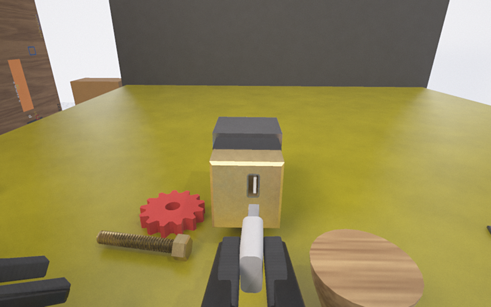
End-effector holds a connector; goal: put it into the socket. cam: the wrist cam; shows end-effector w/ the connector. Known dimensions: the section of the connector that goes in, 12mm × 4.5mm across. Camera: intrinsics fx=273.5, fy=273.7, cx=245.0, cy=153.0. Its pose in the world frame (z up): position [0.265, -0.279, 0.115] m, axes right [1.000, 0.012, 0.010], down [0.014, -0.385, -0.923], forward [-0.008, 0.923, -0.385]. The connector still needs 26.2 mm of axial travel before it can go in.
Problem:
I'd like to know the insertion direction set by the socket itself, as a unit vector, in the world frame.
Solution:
[0.00, 1.00, 0.00]
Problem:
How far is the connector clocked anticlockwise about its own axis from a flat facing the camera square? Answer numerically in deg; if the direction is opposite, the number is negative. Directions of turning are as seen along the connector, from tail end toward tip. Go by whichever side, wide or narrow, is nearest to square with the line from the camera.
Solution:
+3
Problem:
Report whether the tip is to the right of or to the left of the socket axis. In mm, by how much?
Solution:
0 mm
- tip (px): (254, 215)
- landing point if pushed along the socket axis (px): (253, 185)
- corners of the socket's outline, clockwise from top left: (248, 175), (258, 175), (257, 196), (248, 196)
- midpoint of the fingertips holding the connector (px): (252, 244)
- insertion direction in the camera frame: [0.01, -0.38, 0.92]
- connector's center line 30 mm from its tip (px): (251, 268)
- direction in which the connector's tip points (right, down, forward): [0.06, -0.39, 0.92]
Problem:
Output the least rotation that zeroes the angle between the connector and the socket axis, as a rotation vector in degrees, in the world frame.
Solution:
[0, 0, 3]
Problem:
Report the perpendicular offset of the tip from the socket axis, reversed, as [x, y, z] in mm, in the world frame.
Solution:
[0.0, 0.0, 0.0]
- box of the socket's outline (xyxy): [248, 175, 258, 196]
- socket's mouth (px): (253, 185)
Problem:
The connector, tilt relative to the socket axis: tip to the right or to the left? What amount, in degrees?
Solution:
right, 3 degrees
